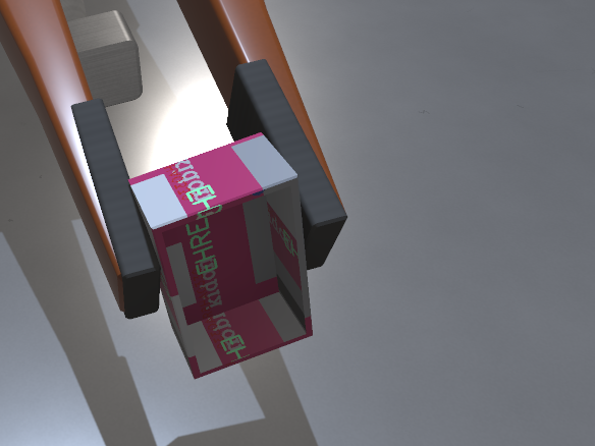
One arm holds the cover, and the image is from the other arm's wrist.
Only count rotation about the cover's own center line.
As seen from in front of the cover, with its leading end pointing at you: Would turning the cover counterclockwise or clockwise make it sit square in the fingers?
clockwise
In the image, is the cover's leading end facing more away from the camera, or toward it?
toward
